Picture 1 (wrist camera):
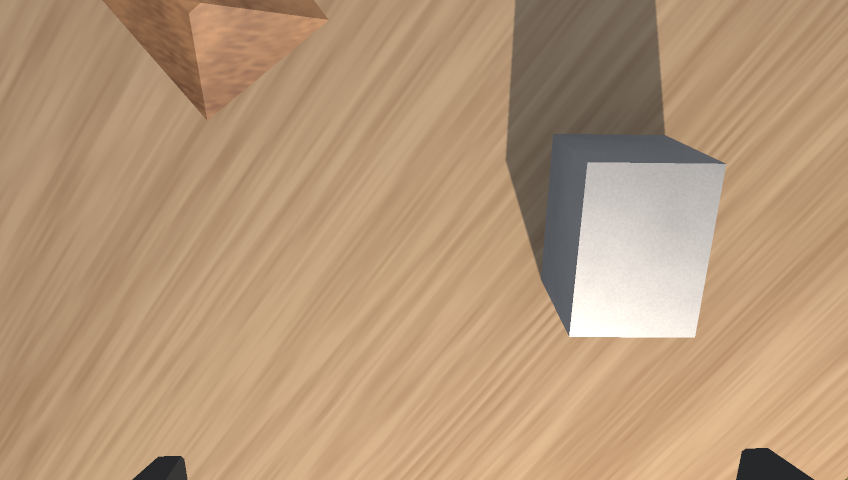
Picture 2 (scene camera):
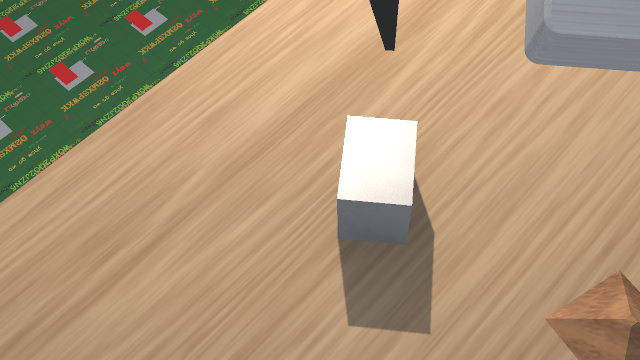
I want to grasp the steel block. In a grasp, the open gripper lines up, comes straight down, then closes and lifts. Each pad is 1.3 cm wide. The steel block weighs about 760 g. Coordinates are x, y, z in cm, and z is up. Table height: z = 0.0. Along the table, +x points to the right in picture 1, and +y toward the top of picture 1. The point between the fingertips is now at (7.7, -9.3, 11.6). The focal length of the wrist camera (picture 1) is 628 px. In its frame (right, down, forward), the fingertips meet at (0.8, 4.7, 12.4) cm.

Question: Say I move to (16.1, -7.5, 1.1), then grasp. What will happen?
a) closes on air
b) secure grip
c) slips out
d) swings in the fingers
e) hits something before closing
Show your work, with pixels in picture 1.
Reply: Open fingertips: (528, 224) and (839, 222)
Their height above the table: 1.1 cm
Way in: clear.
The fingers overlap it by 3.4 cm from their tips.
Width at the pads: 3.9 cm
Once gripped, the pads press on it head-on.
Weight: about 760 g
Center of mass: (620, 229), 0.2 cm horizontally from the middle of where it's gripped
The pads can hold that.
Answer: b

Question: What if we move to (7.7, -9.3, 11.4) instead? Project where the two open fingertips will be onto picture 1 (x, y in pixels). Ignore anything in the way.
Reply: (189, 476) and (734, 468)

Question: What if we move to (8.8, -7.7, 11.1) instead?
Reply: (242, 399) and (794, 392)

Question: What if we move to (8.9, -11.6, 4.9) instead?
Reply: (311, 391) and (661, 387)
